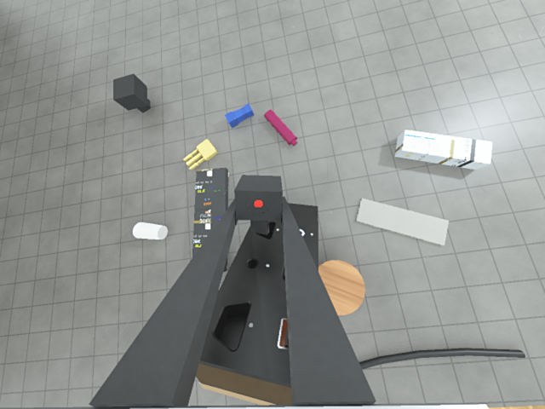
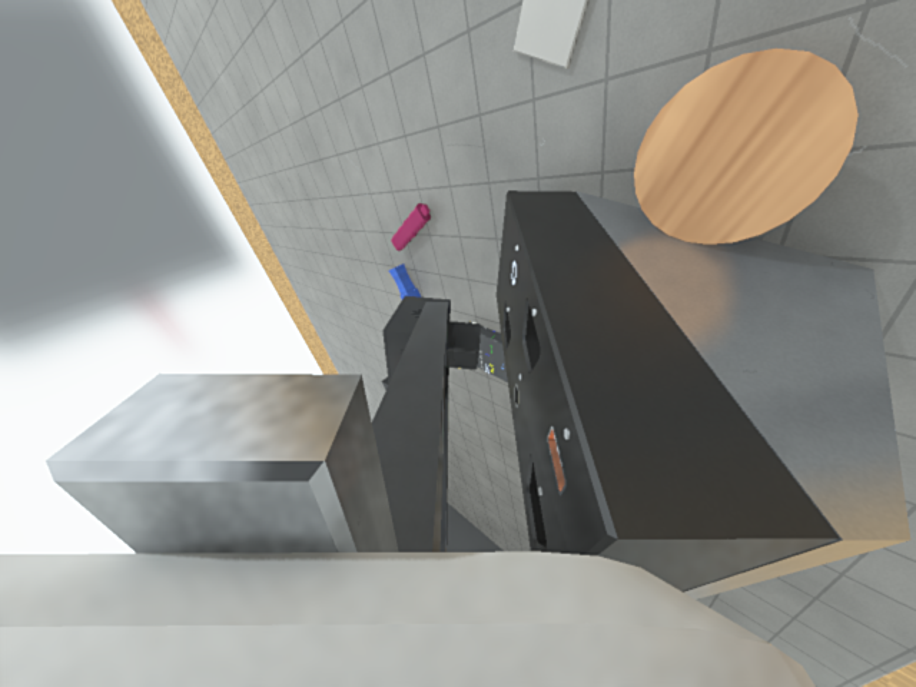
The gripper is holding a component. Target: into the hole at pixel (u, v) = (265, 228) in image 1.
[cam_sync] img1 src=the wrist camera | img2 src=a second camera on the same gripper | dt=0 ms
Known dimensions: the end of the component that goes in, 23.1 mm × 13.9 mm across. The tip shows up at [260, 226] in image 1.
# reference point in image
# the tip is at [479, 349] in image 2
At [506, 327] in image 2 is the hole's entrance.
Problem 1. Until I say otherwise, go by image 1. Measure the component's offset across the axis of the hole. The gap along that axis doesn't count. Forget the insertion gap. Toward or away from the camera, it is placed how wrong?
Too much toward the camera
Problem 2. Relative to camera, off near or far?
Near
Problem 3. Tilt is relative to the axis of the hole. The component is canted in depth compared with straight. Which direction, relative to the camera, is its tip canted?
Toward the camera
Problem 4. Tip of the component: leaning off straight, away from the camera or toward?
Toward
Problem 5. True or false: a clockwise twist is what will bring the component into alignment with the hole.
True
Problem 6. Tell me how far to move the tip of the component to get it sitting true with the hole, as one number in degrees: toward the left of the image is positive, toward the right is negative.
-2°
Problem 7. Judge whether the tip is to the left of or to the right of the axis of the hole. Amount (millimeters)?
4.3 mm left
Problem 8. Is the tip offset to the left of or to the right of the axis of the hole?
Left
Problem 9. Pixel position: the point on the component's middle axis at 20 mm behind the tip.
[260, 203]
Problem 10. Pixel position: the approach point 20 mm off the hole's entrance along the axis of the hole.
[264, 209]
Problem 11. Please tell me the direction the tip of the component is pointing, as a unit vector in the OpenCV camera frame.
[-0.04, 0.90, 0.44]
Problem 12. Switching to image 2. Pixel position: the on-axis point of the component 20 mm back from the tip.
[434, 344]
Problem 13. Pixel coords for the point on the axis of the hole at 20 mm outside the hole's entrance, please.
[463, 327]
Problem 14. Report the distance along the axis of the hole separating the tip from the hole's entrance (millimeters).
13.3
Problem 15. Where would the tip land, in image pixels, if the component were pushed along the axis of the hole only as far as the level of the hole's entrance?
[509, 349]
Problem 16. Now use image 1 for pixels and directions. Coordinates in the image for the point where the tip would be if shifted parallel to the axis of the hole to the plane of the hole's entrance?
[260, 238]
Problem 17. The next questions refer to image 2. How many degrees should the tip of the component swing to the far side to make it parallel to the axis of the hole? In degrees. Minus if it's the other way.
+5
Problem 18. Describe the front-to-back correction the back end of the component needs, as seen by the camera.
Leaning toward the camera
